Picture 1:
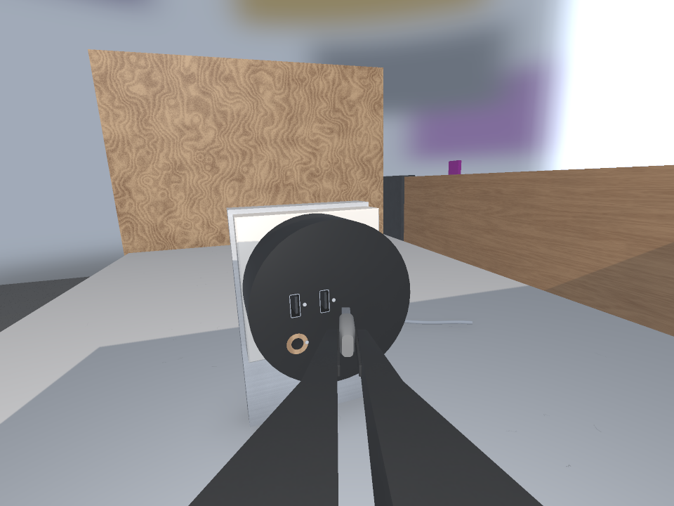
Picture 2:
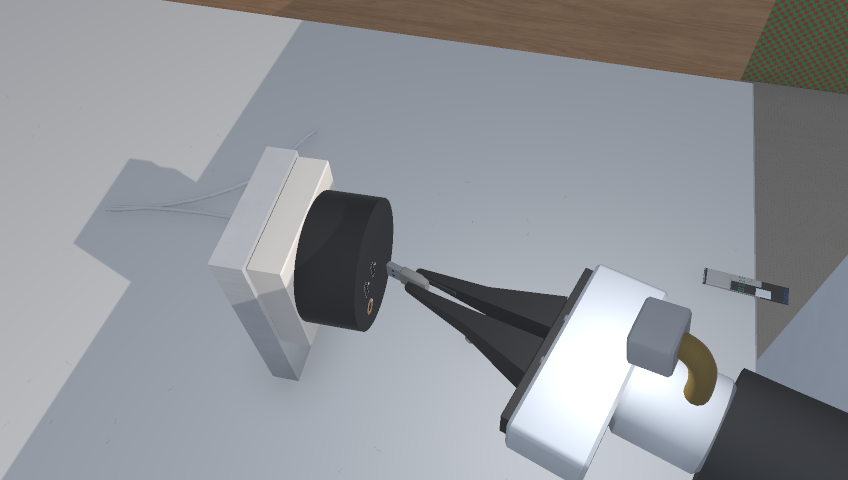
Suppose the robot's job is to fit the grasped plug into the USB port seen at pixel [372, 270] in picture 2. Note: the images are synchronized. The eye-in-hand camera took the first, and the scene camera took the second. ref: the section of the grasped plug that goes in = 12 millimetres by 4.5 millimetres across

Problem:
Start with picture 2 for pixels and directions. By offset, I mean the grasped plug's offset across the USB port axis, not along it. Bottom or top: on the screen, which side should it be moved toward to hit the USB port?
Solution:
bottom
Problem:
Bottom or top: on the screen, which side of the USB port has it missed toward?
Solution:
top
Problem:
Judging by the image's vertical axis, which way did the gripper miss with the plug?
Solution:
Up
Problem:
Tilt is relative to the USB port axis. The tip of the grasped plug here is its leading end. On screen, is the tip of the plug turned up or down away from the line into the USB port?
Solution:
up
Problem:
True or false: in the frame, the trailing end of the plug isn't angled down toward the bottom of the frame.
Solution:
False
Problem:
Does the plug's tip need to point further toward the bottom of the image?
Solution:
Yes
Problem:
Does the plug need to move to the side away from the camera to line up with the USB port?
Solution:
No
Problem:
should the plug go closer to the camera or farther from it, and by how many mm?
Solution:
closer to the camera, 11.5 mm
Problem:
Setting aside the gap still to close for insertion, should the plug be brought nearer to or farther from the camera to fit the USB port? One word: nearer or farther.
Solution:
nearer
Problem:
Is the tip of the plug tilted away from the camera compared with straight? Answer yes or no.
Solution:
yes
